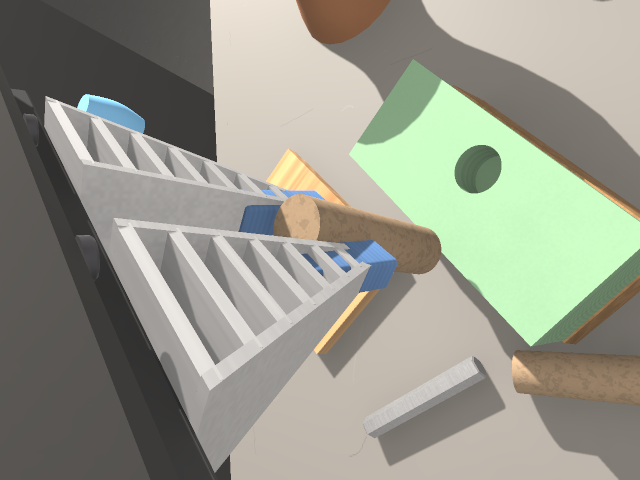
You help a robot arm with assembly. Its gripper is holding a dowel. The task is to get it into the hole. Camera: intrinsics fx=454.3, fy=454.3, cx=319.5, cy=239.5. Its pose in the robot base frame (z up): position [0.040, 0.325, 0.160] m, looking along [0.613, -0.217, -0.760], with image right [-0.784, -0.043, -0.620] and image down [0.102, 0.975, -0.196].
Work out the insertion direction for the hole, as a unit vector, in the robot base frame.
[-0.10, -0.09, -0.99]

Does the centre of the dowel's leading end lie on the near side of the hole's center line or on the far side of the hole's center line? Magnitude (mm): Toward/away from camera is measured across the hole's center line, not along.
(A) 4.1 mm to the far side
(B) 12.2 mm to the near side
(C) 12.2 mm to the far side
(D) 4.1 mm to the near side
A

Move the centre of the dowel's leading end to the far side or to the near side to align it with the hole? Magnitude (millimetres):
4.1 mm to the near side

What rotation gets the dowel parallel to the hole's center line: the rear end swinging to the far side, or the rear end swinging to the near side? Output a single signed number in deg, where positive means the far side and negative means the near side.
1

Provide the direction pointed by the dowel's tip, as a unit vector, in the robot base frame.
[-0.07, -0.07, -0.99]

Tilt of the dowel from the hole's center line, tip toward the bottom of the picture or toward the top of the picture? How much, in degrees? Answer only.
1° down

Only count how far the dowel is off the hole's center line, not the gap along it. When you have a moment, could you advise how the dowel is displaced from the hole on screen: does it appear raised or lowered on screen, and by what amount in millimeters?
Lowered, 25.2 mm

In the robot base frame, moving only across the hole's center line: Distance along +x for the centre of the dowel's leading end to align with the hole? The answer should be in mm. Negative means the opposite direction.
-13.9

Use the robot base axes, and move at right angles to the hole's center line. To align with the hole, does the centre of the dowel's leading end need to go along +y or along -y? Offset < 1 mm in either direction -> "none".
-y

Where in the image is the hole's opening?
(477, 169)

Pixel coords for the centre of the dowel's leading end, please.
(419, 250)

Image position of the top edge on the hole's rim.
(485, 145)

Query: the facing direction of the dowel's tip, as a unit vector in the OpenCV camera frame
[0.67, 0.12, 0.73]

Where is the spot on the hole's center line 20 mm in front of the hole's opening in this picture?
(439, 151)

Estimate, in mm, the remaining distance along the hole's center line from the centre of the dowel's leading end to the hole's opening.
8.0 mm

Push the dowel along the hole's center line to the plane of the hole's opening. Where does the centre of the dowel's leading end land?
(434, 252)

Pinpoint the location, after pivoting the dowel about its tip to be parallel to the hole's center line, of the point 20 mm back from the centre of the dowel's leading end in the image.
(374, 243)
